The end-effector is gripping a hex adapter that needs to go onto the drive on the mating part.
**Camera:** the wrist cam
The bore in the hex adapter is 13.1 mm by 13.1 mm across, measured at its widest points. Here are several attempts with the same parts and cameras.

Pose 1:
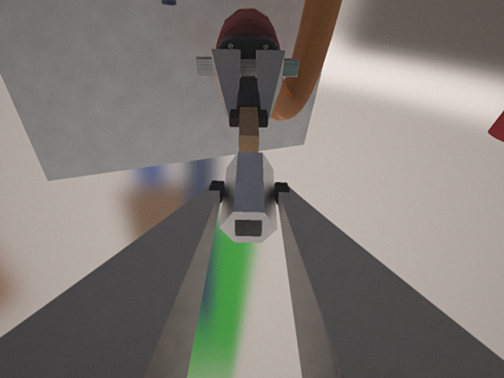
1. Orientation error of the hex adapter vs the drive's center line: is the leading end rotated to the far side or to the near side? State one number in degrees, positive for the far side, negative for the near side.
-2
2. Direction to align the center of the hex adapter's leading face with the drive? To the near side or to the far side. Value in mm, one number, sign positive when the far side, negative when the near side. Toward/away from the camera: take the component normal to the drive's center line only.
-5.0
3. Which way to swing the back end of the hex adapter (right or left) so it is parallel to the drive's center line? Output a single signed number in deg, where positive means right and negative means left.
1
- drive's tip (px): [248, 144]
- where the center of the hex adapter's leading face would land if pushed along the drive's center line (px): [249, 151]
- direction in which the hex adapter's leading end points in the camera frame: [0.01, -0.71, 0.71]
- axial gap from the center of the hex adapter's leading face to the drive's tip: 17.5 mm

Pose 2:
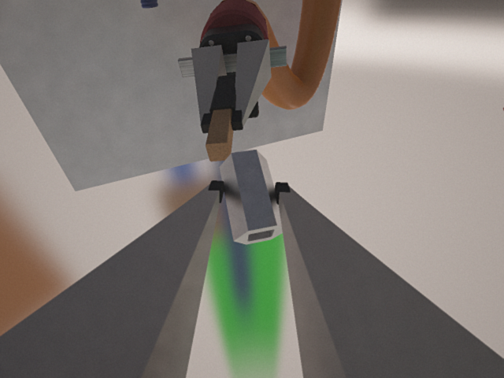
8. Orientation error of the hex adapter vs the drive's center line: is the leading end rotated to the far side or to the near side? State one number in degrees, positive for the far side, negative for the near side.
-17
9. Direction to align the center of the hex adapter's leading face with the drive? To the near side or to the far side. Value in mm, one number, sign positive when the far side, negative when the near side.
-1.2
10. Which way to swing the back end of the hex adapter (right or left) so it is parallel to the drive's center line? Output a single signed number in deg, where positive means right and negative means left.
-16
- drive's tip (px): [218, 152]
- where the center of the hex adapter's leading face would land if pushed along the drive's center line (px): [243, 157]
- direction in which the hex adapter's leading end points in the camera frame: [-0.21, -0.88, 0.43]
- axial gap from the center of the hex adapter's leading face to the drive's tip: 5.4 mm
